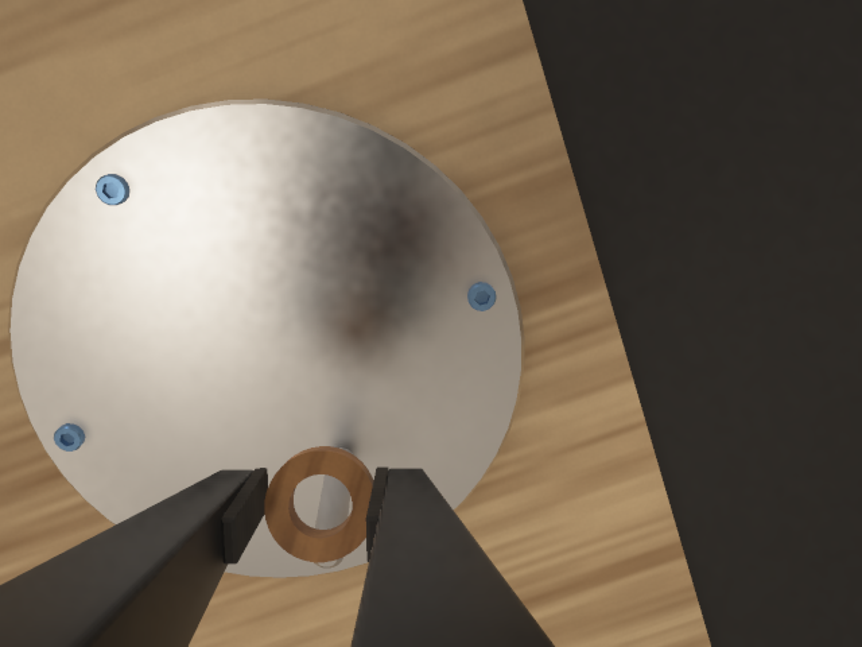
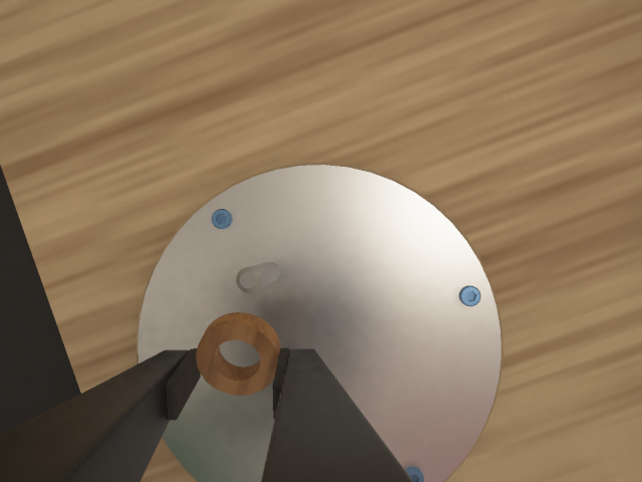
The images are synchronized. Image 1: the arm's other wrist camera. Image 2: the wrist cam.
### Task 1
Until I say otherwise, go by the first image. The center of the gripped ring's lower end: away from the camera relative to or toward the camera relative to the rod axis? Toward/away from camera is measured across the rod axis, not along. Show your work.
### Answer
Leading end at x=323, y=499, rod at x=326, y=558
Gap along the axis ≈ 4.1 mm
Pushed straight on, it lands at x=326, y=486
Its miss has a component of 71.4 px toward the camera
Scale that way ≈ 4.94 px/mm
Offset = 71.4 / 4.94 = 14.5 mm
So: Toward

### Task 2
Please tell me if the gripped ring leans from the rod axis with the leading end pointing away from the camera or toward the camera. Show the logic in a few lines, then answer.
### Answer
If it were straight, the gripped ring would be seen about 32° from end-on
It's seen about 13° from end-on
Its rear end leans 32 - 13 = 19° toward the camera, so its leading end points away from the camera
So: Away

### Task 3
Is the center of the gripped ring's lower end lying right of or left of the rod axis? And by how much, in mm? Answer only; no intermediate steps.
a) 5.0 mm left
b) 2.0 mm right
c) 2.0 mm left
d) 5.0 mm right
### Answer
c

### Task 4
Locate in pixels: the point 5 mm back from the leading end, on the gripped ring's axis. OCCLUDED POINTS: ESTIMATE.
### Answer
x=320, y=505

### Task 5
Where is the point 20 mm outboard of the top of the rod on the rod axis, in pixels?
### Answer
x=314, y=641

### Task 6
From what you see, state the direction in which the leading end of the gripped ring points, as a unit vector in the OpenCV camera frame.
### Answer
[-0.06, 0.04, 1.00]

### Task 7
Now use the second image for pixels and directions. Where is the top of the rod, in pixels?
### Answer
x=248, y=280

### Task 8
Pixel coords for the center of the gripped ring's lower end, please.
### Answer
x=241, y=347

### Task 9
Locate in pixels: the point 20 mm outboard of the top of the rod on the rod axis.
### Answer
x=228, y=287

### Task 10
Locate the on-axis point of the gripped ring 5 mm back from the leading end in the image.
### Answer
x=237, y=359

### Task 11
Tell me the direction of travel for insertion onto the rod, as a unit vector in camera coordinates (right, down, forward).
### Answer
[0.04, 0.01, 1.00]

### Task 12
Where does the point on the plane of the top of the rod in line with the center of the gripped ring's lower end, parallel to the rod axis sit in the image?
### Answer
x=245, y=343

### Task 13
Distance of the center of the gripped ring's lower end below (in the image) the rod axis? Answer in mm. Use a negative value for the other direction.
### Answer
14.6
